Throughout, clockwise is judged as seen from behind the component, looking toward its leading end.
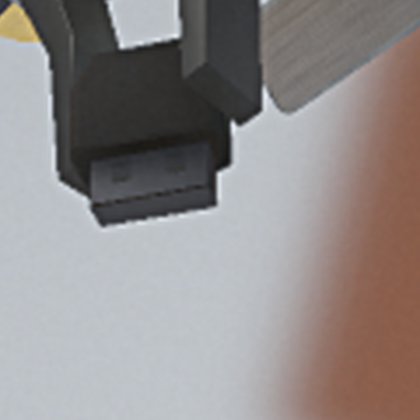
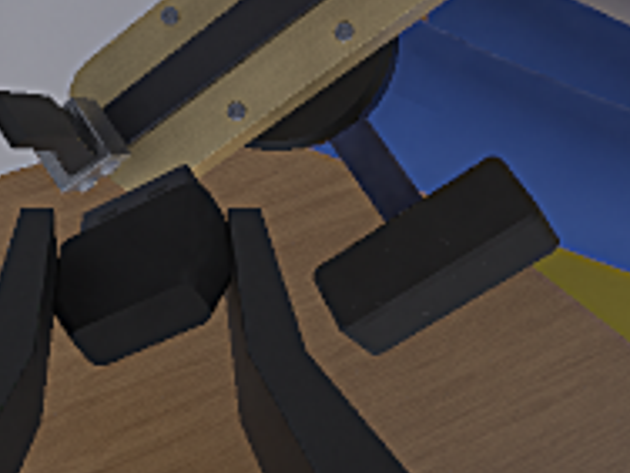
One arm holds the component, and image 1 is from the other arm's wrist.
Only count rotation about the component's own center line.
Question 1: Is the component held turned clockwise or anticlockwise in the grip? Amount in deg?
Anticlockwise, 30°
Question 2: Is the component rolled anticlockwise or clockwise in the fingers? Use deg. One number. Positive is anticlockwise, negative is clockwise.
30
